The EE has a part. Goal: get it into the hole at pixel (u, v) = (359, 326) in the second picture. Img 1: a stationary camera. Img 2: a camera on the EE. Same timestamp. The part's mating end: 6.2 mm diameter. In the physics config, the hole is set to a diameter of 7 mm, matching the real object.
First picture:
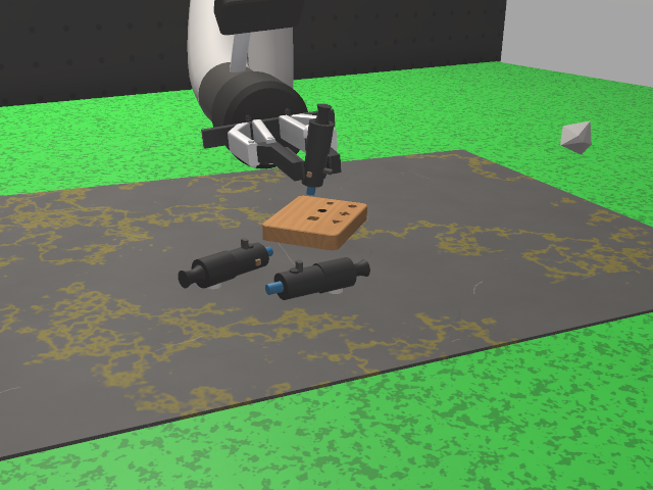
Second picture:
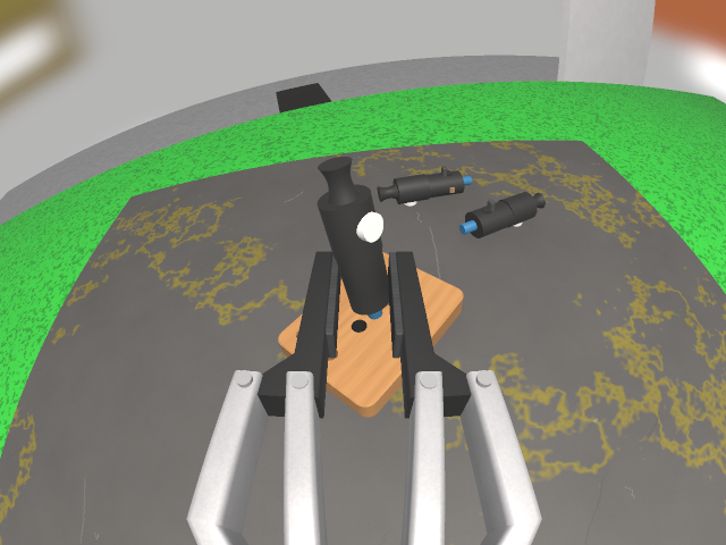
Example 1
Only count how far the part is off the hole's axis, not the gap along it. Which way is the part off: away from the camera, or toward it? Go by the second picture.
toward

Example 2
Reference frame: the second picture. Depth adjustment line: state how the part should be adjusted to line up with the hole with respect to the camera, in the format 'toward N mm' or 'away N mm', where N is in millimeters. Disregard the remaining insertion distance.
away 5 mm

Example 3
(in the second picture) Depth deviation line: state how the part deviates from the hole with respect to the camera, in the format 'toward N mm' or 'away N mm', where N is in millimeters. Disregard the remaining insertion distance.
toward 5 mm

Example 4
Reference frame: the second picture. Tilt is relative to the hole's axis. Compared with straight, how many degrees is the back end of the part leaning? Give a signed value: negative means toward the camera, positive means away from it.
+6.4°

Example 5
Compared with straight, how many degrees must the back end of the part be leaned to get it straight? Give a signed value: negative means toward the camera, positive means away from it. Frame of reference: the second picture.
-6.4°

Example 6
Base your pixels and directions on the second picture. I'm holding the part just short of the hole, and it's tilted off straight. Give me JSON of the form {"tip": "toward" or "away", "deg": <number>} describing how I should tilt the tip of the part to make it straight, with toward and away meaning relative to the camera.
{"tip": "away", "deg": 6.4}

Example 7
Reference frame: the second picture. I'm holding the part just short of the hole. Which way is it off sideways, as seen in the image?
Right.

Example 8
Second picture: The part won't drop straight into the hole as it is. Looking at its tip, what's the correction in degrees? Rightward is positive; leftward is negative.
-5.4°

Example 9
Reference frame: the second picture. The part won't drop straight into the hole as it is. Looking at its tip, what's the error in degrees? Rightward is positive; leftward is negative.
+5.4°

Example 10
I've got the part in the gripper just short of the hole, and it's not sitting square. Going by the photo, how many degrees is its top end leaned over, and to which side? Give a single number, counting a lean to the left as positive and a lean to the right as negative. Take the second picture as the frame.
5.4°
